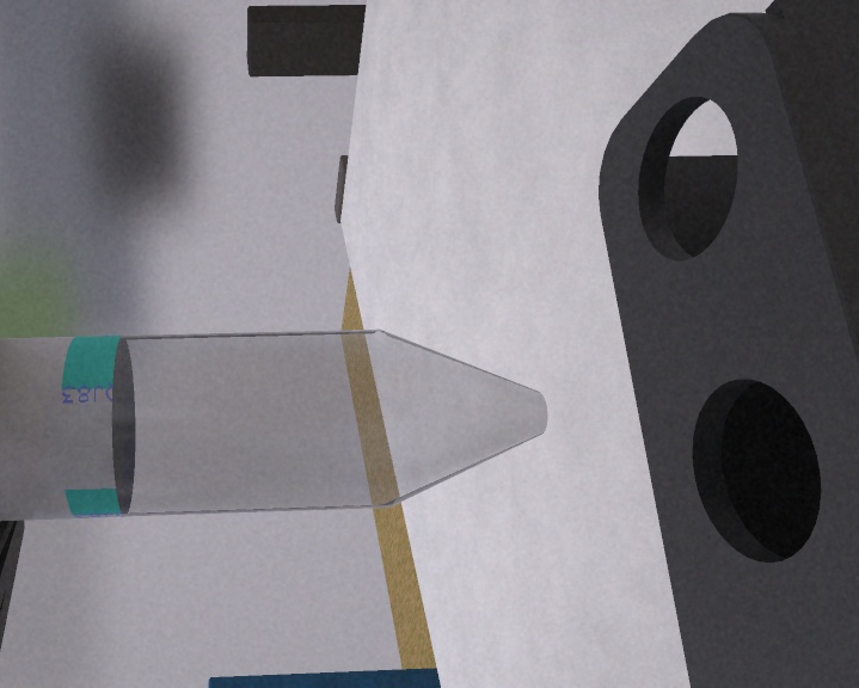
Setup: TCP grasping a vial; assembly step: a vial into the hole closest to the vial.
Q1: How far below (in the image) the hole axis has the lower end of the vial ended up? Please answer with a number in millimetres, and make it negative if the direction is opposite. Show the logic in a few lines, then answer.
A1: Tip at (538, 412), hole at (749, 468)
Gap along the axis ≈ 36.5 mm
Pushed straight in, it lands at (764, 406)
Its miss has a component of 62.4 px toward the top of the picture
Scale that way ≈ 6.29 px/mm
Offset = 62.4 / 6.29 = 9.9 mm
Answer: -9.9

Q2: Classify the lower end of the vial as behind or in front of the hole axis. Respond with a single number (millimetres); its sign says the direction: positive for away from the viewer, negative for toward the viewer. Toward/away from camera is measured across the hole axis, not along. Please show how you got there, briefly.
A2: Tip at (538, 412), hole at (749, 468)
Gap along the axis ≈ 36.5 mm
Pushed straight in, it lands at (764, 406)
Its miss has a component of 23.6 px toward the viewer
Scale that way ≈ 4.35 px/mm
Offset = 23.6 / 4.35 = 5.4 mm
Answer: -5.4

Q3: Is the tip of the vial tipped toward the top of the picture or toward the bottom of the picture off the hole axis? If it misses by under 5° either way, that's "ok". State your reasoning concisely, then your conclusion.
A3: Tip at (538, 412)
50 mm back along its center line: (219, 422)
If it were straight, that would be at (219, 422)
The difference has a component of 0.0 px toward the top of the picture
At about 6.49 px/mm, that's 0.0 / 6.49 = 0.0 mm
Its rear end leans asin(0.0 / 50) = 0° that way
Answer: ok

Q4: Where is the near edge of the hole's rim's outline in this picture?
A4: (819, 470)

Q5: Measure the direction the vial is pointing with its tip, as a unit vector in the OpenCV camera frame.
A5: [1.00, -0.03, 0.04]

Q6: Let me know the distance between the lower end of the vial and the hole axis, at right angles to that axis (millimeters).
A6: 11.3 mm
